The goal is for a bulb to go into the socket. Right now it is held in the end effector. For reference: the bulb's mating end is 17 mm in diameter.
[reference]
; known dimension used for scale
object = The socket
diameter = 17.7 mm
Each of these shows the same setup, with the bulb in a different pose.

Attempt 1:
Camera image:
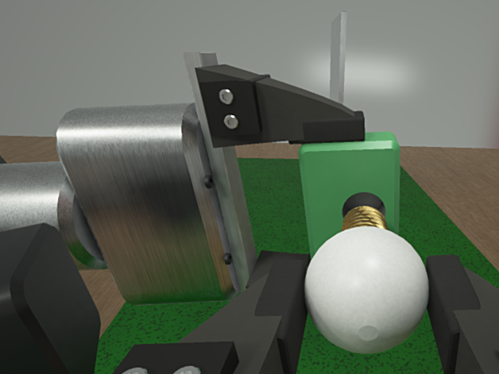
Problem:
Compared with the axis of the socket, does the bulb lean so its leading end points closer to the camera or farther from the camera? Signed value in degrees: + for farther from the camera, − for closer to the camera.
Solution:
0
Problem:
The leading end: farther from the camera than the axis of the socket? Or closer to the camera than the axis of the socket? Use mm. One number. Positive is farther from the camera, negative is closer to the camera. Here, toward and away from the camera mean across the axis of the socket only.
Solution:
0
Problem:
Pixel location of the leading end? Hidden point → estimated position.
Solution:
(364, 225)

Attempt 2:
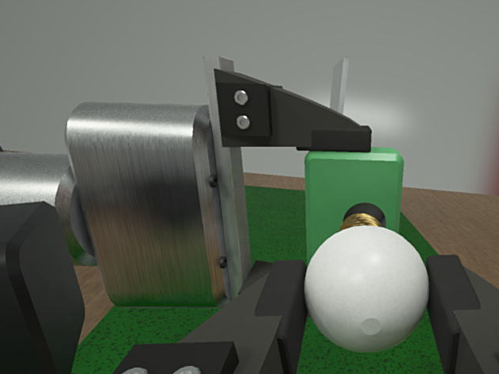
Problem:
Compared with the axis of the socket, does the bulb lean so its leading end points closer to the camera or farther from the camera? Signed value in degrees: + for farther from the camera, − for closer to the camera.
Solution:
-1
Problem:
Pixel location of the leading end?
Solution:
(360, 233)

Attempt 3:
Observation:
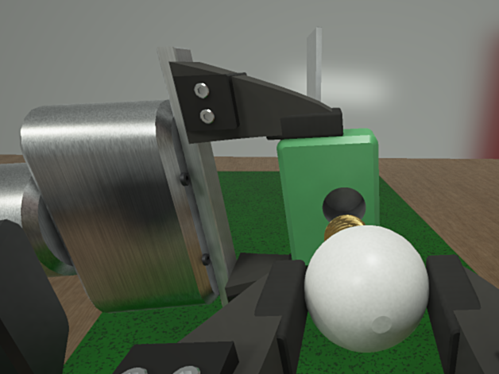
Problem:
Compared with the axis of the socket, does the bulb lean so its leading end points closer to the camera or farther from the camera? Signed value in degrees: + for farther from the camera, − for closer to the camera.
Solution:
4
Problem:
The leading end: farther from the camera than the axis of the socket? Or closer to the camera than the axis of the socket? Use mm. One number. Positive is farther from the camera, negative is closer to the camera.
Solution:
6
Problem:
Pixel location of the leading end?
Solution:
(345, 234)

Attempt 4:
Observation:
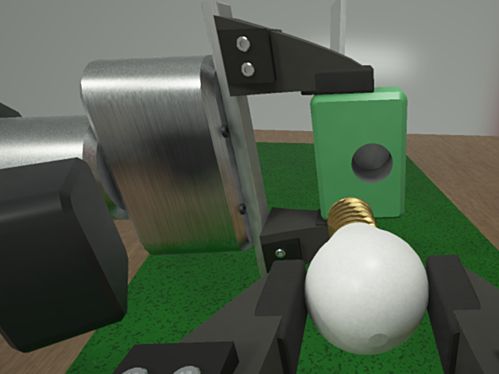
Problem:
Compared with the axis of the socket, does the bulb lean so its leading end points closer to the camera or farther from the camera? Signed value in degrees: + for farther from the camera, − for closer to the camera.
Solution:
-6
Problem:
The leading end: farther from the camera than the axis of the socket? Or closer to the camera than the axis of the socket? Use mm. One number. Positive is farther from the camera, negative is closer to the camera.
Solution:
10
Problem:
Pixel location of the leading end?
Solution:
(349, 215)

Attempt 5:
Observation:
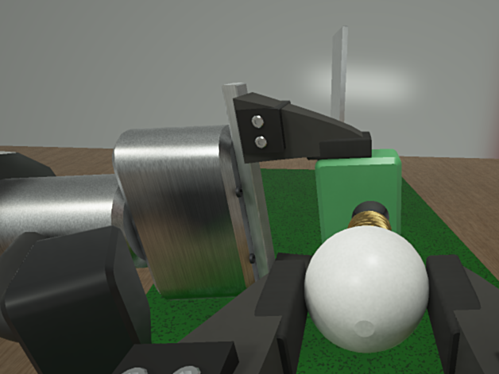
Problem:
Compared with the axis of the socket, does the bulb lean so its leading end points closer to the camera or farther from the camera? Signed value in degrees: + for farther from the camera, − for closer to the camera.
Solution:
2
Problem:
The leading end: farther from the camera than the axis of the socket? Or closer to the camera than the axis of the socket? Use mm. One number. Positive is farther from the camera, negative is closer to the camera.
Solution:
-9
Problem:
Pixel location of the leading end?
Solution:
(369, 230)

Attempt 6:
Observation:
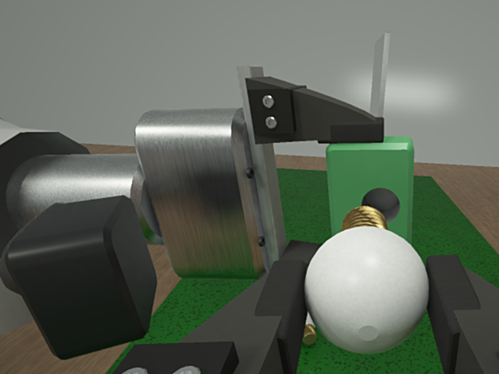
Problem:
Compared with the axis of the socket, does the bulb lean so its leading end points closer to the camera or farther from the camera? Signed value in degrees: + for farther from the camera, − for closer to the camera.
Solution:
-2
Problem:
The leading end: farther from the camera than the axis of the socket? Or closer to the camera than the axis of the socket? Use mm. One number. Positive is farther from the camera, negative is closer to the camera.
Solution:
-3
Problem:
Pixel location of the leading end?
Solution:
(364, 225)

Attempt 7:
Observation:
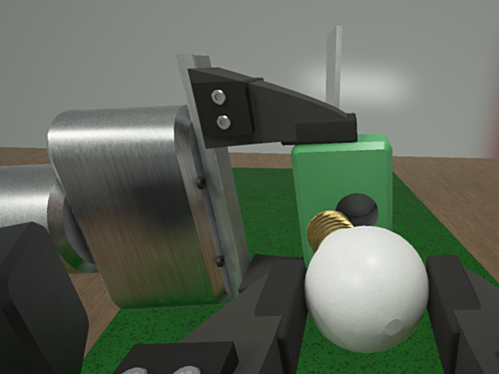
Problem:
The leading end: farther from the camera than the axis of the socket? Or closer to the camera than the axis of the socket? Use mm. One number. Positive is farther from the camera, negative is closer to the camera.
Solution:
2
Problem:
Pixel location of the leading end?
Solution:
(327, 230)

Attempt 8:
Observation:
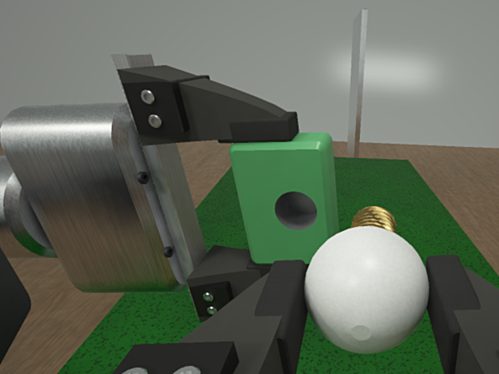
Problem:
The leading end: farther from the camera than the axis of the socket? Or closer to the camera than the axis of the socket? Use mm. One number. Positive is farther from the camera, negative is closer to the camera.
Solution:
-10
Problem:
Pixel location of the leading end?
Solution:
(374, 225)
